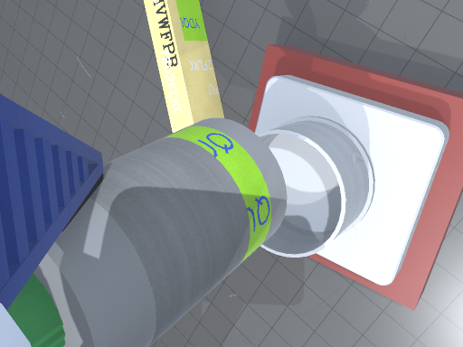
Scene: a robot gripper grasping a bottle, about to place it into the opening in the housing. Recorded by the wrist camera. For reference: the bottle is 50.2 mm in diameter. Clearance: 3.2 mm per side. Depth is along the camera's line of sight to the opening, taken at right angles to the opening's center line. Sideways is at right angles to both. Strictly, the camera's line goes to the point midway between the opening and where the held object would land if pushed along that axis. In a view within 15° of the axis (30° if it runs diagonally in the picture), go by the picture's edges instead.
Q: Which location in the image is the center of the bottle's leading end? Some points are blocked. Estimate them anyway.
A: (230, 180)

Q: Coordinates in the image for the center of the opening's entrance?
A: (281, 194)

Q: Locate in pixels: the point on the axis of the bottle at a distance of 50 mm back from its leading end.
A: (133, 243)

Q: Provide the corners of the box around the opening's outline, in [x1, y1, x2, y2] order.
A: [230, 133, 341, 253]

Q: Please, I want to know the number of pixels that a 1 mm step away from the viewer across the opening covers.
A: 1.9

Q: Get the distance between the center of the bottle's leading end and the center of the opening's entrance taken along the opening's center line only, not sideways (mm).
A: 44 mm

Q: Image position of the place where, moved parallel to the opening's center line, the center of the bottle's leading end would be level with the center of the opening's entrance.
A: (282, 158)

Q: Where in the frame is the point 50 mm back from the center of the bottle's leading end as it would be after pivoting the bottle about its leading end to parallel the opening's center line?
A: (137, 219)

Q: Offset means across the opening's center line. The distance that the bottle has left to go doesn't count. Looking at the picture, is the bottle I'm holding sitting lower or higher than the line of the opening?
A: higher

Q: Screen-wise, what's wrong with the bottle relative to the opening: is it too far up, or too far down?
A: It's too far up on the screen.

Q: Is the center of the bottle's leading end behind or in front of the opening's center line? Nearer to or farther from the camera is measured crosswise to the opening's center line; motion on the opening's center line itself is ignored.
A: in front

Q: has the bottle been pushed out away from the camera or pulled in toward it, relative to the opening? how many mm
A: pulled in toward the camera, 9 mm

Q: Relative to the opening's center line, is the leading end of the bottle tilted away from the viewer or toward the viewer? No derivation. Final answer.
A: toward

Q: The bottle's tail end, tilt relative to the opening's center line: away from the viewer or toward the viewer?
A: away

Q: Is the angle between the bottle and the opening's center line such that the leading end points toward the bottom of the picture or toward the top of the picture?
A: up

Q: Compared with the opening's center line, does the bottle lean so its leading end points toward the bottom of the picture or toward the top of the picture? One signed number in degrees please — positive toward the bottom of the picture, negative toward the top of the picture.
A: -6
